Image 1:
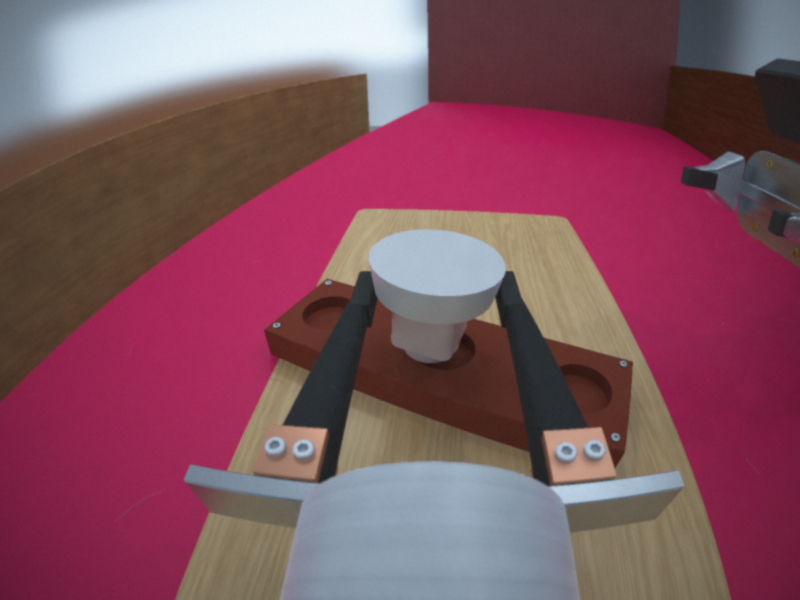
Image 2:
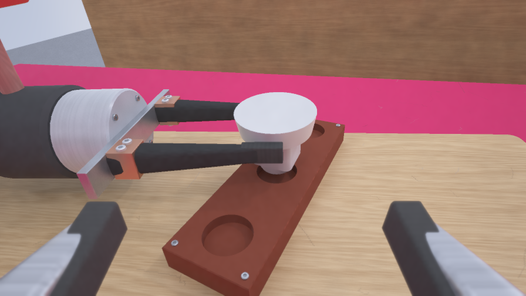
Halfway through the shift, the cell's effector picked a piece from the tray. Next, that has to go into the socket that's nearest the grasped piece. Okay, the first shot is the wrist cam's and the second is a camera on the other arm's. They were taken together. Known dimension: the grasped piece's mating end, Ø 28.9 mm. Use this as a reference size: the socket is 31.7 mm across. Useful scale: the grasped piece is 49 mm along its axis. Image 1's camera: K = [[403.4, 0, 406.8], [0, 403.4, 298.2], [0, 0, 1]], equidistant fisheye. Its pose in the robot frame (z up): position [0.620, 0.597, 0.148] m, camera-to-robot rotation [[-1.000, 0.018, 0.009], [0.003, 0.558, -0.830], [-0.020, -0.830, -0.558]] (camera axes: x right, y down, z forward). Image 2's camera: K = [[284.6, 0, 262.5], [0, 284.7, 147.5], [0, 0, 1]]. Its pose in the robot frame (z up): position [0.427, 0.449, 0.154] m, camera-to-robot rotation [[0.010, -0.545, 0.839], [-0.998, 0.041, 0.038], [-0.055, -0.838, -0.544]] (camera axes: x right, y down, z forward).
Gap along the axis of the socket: 1 mm
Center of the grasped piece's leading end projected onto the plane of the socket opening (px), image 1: (428, 347)
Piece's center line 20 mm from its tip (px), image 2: (276, 143)
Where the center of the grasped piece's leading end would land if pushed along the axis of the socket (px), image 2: (277, 164)
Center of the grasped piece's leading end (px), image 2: (277, 163)

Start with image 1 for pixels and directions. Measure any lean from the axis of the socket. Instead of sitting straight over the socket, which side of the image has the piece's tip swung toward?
Left

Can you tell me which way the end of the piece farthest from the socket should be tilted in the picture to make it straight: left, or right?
Left

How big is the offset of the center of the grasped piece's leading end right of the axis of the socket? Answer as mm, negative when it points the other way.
-7

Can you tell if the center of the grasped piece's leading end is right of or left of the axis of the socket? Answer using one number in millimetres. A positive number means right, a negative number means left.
-7
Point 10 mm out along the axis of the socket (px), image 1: (444, 331)
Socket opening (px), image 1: (443, 347)
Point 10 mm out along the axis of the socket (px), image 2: (276, 159)
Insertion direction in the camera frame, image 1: [0.02, 0.83, 0.56]
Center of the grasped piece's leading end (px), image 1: (428, 345)
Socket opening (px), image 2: (276, 170)
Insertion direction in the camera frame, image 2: [0.05, 0.84, 0.54]
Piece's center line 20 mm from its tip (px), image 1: (432, 312)
